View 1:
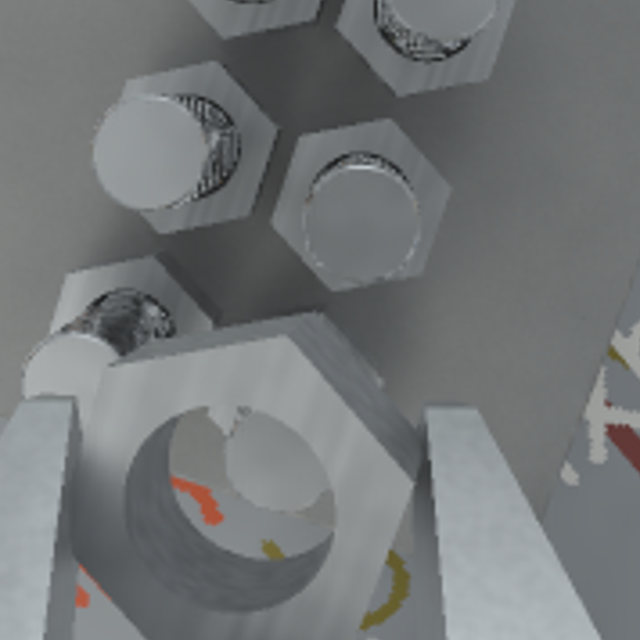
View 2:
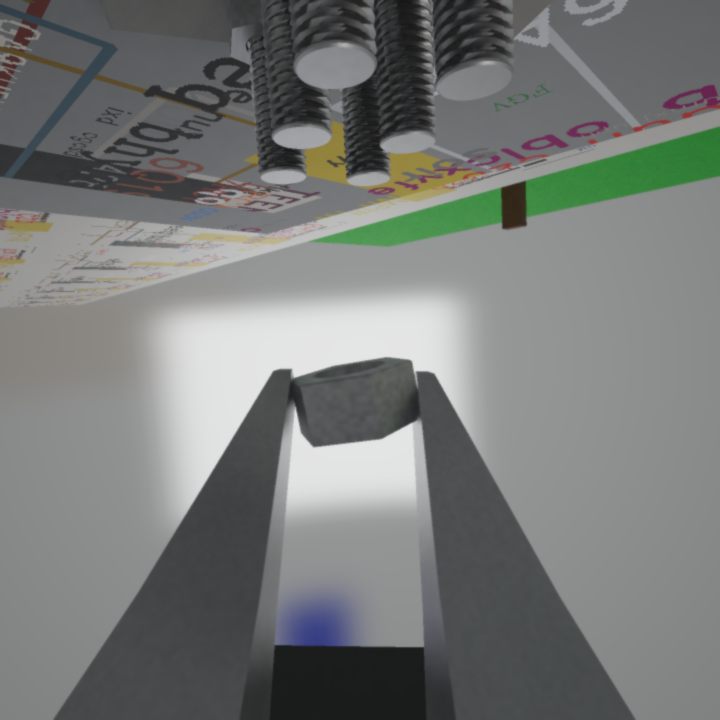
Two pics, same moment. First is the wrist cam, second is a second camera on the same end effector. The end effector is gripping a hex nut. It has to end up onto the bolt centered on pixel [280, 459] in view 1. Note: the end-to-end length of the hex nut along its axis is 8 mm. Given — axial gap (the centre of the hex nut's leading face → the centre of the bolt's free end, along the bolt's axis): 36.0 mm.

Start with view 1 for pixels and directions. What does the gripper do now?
Swing the hex nut's back end 7.2° right, pivoting on its leading end. Move the hex nut 1 mm left and 9 mm down in the image. Then guide it straight on.
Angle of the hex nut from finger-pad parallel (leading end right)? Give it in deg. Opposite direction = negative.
11.8
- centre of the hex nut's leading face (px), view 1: (262, 467)
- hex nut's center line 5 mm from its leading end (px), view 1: (243, 492)
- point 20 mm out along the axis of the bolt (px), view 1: (263, 534)
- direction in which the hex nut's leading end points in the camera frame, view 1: [0.20, -0.18, 0.96]
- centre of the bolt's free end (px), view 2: (335, 69)
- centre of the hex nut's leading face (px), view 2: (348, 369)
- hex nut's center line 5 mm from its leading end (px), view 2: (355, 402)
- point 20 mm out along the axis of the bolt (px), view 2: (347, 246)
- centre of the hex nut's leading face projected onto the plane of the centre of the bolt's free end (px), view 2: (331, 106)
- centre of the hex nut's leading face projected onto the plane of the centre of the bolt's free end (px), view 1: (294, 352)
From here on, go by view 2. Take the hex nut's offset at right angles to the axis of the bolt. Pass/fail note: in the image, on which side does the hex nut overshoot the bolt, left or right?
Left
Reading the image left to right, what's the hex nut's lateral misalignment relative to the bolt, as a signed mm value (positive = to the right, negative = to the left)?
-1 mm
